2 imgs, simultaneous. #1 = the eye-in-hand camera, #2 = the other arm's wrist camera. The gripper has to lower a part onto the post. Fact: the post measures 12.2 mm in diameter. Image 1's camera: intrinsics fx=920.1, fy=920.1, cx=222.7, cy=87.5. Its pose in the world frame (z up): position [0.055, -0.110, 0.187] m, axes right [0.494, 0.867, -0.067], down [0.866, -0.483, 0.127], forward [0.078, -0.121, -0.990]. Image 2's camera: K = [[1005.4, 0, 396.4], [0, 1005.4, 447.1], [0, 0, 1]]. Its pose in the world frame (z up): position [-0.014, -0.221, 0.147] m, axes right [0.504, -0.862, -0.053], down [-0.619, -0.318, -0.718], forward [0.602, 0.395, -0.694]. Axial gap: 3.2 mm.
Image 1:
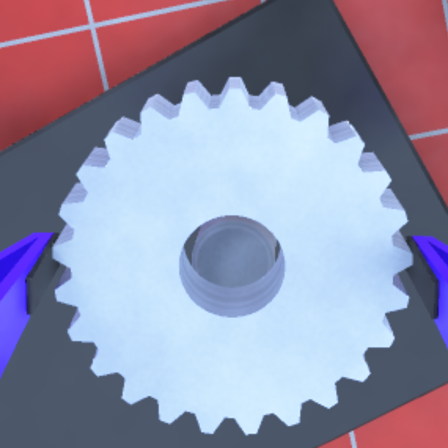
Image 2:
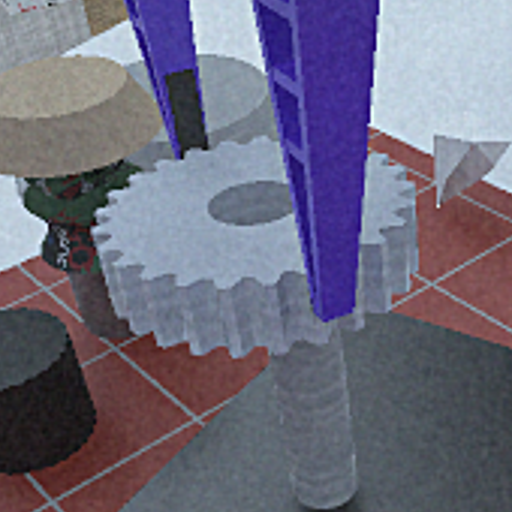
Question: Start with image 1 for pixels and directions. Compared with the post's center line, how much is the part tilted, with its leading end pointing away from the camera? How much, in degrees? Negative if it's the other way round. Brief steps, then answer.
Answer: Leading end at [232, 240]
10 mm back along its center line: [232, 264]
If it were straight, that would be at [227, 263]
The difference has a component of 0.9 px away from the camera
At about 7.43 px/mm, that's 0.9 / 7.43 = 0.1 mm
Its rear end leans asin(0.1 / 10) = 1° that way, so its leading end points towards the camera
Answer: -1
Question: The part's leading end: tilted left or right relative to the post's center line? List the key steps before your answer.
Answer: Leading end at [232, 240]
10 mm back along its center line: [232, 264]
If it were straight, that would be at [227, 263]
The difference has a component of 4.5 px right
At about 7.71 px/mm, that's 4.5 / 7.71 = 0.6 mm
Its rear end leans asin(0.6 / 10) = 3° that way, so its leading end points left
Answer: Left
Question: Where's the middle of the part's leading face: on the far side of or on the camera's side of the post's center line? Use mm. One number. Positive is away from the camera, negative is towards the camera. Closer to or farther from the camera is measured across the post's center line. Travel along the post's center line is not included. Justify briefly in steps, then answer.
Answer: Image 1: leading end at [232, 240], post at [232, 263]
Image 2: leading end at [265, 267], post at [294, 276]
Let g be the gap along the axis, d the offset away from image 1's camera, and s the offset to the right in image 1
s ≈ -0.7 mm
In image 1 it looks -3.1 mm out along the axis: 0.32 g + 0.95 d + 0.01 s = -3.1
In image 2 it looks 1.8 mm out along the axis: 0.83 g + 0.1 d + 0.55 s = 1.8
Solving: g = 3.2 mm, d = -4.3 mm
Answer: -4.3
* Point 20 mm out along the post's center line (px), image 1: [223, 314]
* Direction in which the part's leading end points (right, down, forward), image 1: [0.01, -0.15, 0.99]
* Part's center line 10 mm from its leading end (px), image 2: [255, 207]
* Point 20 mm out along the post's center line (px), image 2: [277, 157]
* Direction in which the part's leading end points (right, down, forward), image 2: [0.06, 0.76, 0.65]
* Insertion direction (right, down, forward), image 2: [0.05, 0.72, 0.69]
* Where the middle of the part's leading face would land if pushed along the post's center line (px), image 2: [268, 285]
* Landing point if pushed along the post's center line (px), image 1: [233, 234]
